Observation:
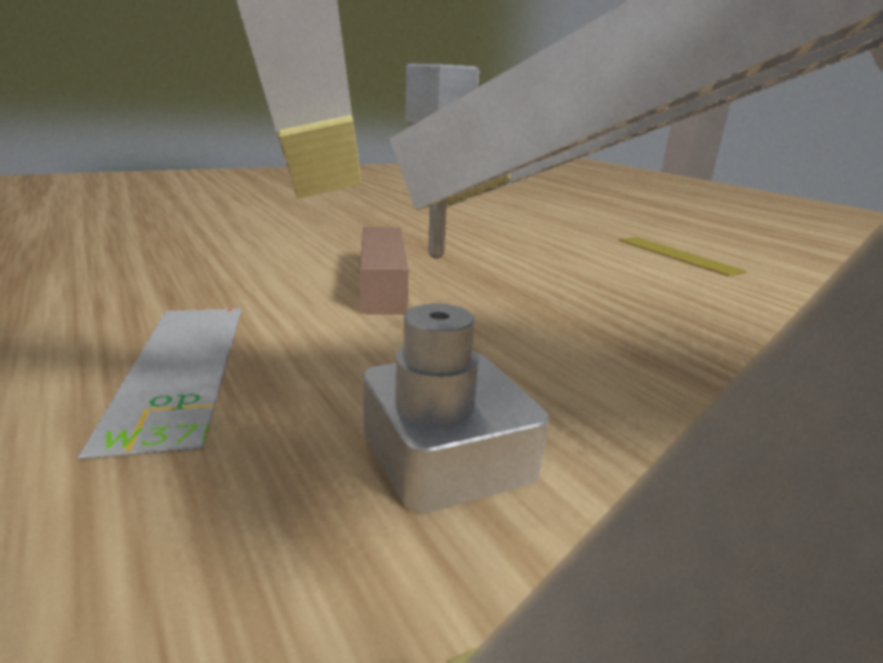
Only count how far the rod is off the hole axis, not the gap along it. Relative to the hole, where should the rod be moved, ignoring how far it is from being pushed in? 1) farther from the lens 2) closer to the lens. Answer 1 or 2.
2
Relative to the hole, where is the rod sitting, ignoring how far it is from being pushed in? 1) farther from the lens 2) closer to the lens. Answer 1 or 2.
1
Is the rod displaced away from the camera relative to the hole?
Yes
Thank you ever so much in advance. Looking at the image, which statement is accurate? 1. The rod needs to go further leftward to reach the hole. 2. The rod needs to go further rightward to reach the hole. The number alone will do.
2
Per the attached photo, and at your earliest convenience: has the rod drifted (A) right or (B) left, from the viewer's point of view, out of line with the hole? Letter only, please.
B
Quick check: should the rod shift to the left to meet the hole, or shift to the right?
It should shift to the right.
